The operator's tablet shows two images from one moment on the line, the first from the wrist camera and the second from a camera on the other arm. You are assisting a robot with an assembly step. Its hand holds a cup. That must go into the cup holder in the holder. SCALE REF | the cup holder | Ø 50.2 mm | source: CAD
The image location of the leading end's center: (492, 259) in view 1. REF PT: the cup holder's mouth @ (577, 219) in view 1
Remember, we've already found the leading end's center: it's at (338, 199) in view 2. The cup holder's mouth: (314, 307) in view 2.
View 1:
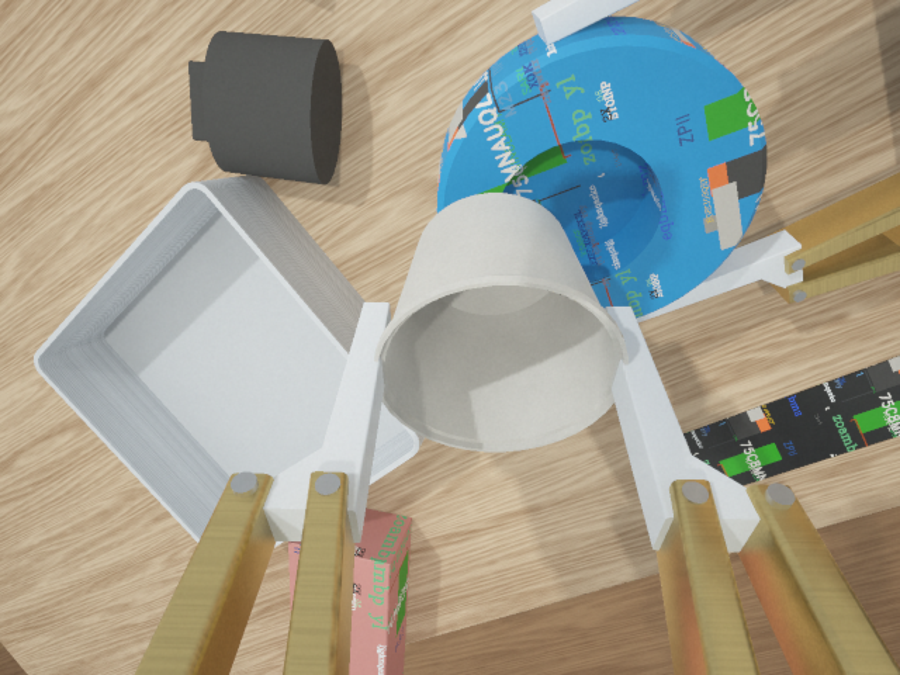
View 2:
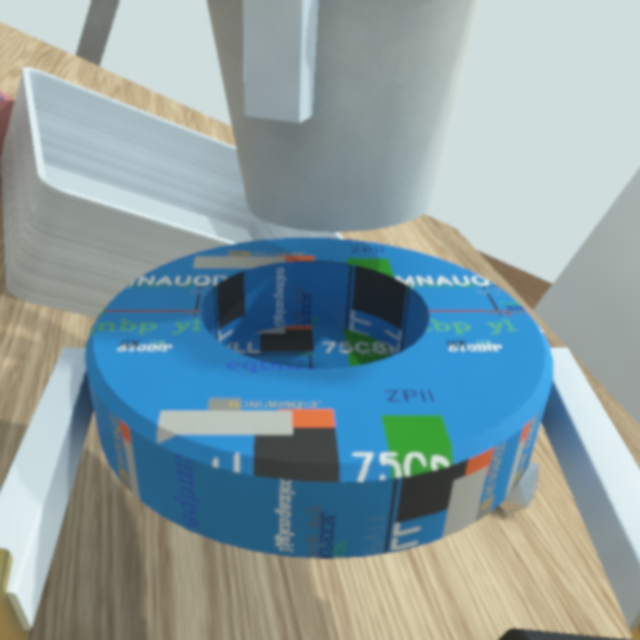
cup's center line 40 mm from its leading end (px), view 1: (498, 360)

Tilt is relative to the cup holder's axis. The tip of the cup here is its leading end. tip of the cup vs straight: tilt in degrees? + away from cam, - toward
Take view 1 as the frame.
-2°

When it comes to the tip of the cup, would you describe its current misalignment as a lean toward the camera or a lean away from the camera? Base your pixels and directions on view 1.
Toward

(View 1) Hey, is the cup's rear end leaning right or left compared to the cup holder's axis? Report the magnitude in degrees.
left, 1 degree
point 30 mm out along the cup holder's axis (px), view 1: (594, 278)
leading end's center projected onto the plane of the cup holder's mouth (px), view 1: (490, 231)
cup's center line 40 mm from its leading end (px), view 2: (341, 6)
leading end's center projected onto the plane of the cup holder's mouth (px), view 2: (335, 259)

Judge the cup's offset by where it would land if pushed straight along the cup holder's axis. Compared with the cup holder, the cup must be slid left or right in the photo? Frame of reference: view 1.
Right

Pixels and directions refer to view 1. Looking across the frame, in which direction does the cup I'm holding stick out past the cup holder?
To the left.
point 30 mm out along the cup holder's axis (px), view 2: (319, 169)
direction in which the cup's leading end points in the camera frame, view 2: [0.04, 0.83, 0.56]
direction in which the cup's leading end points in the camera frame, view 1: [0.01, -0.70, 0.71]
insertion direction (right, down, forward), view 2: [0.00, 0.82, 0.57]
